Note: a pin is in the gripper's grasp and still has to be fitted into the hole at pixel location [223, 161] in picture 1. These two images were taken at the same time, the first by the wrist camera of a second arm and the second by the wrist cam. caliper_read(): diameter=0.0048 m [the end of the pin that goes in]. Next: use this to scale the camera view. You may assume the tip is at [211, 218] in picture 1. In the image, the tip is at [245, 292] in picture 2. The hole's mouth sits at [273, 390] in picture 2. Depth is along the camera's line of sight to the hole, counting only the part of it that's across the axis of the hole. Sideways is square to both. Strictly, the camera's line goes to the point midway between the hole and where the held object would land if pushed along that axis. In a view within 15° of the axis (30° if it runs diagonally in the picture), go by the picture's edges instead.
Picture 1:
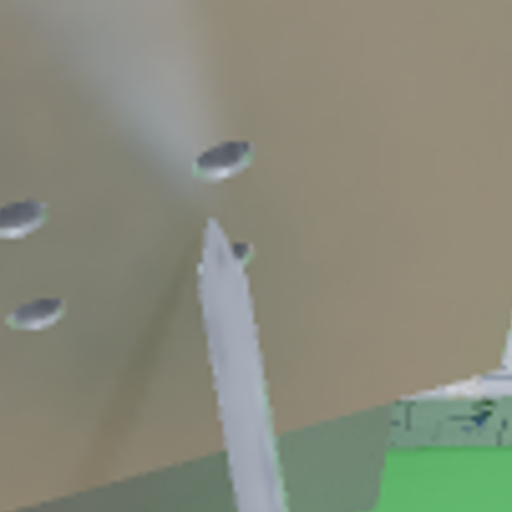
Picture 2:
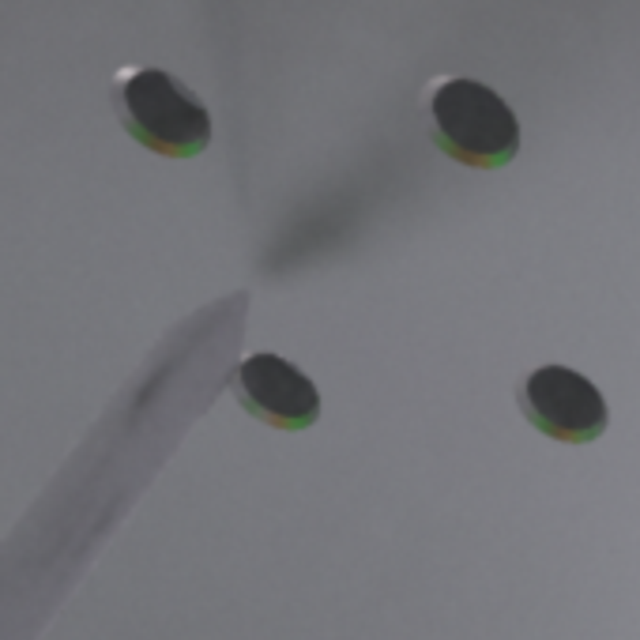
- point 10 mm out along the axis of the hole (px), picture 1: [254, 250]
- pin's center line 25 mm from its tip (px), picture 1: [251, 448]
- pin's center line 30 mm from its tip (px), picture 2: [41, 560]
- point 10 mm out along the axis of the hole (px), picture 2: [196, 472]
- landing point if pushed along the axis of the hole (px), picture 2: [254, 283]
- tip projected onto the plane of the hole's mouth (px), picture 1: [207, 208]

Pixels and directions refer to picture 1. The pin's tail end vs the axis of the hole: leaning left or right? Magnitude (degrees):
left, 7°

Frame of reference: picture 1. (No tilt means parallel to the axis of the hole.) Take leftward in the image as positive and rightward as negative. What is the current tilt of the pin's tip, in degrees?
-7°

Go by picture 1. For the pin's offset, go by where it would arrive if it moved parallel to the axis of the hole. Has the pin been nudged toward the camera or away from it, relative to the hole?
Away from it

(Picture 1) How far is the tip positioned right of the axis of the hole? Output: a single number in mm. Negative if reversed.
-3.0

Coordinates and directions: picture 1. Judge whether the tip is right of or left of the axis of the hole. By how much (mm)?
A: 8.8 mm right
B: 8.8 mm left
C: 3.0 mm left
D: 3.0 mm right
C
